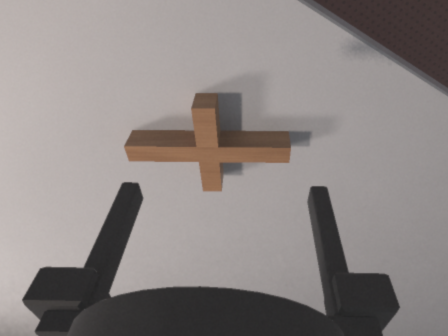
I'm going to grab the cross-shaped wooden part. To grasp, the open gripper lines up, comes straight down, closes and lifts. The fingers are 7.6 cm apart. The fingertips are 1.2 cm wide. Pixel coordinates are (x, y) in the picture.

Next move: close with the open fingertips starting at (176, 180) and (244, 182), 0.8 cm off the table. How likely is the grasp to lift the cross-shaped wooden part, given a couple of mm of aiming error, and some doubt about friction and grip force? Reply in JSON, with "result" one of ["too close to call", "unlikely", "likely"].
{"result": "too close to call"}
